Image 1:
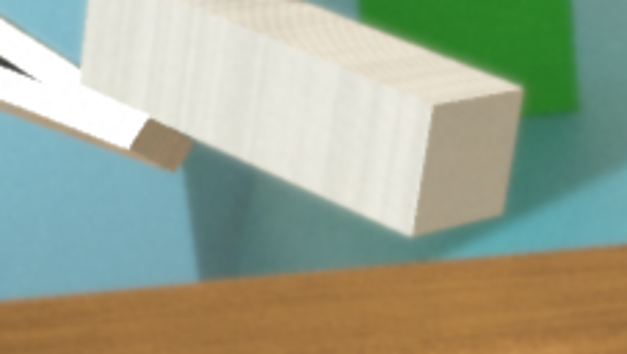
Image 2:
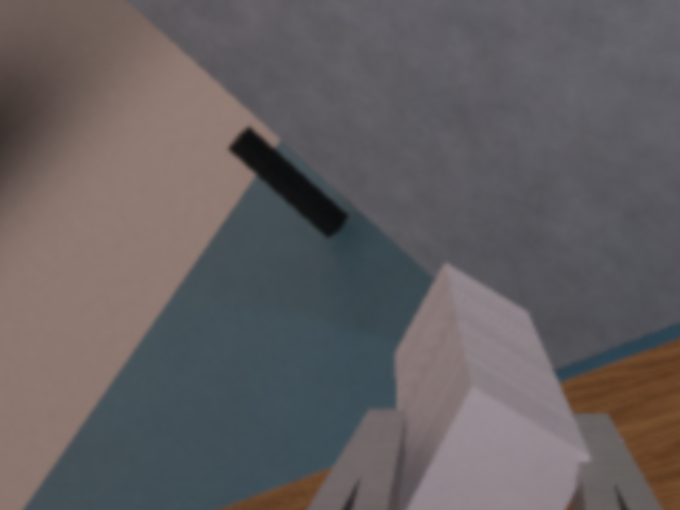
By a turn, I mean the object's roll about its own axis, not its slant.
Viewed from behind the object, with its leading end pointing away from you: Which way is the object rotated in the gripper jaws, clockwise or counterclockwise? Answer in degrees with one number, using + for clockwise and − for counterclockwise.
29
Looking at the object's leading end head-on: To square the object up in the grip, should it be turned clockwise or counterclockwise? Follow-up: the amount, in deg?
29 deg clockwise
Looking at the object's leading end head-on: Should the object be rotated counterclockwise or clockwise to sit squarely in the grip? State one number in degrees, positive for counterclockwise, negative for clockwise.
-29
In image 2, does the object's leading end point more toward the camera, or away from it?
away
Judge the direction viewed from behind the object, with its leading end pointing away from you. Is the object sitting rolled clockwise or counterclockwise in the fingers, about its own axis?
clockwise
